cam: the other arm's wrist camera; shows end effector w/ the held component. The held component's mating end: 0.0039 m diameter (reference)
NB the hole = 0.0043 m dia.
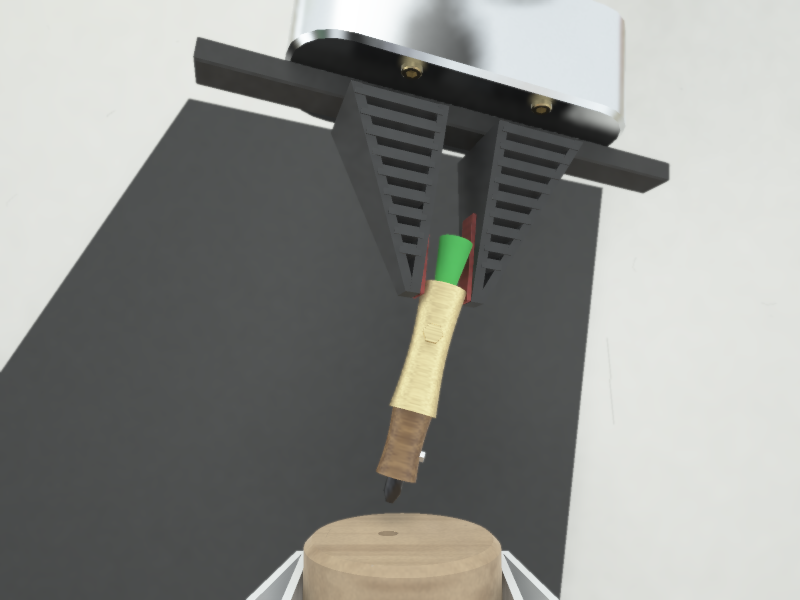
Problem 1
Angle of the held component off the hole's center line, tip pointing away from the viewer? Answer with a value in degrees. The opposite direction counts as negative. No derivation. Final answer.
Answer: -4

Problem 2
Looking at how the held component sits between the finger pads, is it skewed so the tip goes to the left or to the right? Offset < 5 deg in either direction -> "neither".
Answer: Left

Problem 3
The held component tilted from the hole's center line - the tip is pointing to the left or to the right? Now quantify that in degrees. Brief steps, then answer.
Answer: Tip at [389, 502]
50 mm back along its center line: [443, 292]
If it were straight, that would be at [389, 282]
The difference has a component of 53.8 px to the right
At about 4.16 px/mm, that's 53.8 / 4.16 = 12.9 mm
Its rear end leans asin(12.9 / 50) = 15° that way, so its tip points to the left
=> 15 deg left

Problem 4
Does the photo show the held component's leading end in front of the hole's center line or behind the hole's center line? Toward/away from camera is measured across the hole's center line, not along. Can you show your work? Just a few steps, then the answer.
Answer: Tip at [389, 502], hole at [388, 533]
Gap along the axis ≈ 5.9 mm
Pushed straight in, it lands at [389, 529]
Its miss has a component of 3.4 px away from the viewer
Scale that way ≈ 1.26 px/mm
Offset = 3.4 / 1.26 = 2.7 mm
=> Behind

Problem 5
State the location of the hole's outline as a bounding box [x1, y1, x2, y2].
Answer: [378, 530, 398, 536]

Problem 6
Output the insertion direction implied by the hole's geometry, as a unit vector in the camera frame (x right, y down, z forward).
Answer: [0.00, 0.99, -0.14]

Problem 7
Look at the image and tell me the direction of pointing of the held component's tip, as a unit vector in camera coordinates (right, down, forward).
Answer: [-0.26, 0.94, -0.21]
